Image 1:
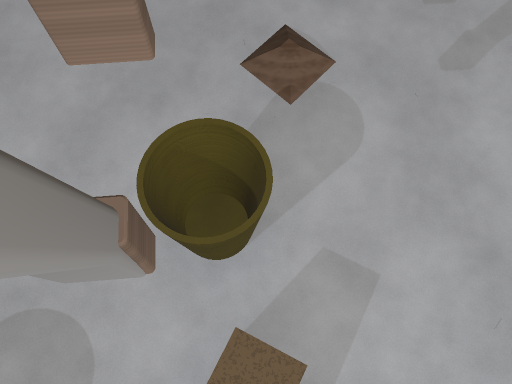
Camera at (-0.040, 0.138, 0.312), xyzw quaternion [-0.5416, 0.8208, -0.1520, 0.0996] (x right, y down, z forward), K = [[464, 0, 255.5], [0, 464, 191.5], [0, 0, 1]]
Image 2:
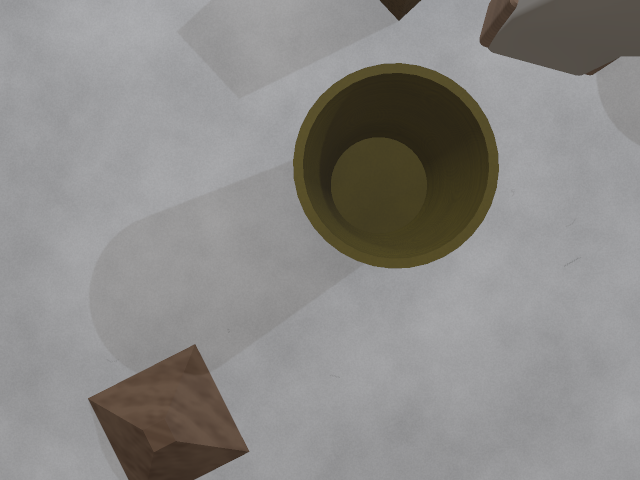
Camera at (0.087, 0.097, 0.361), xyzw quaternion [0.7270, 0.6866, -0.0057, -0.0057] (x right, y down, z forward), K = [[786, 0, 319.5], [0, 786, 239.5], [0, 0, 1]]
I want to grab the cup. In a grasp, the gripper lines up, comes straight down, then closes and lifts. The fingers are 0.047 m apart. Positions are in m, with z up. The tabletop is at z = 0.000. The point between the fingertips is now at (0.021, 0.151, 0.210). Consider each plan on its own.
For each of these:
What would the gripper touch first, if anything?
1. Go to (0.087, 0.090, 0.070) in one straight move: The cup
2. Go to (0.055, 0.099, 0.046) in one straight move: The cup
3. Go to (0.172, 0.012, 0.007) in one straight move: The wooden pyramid
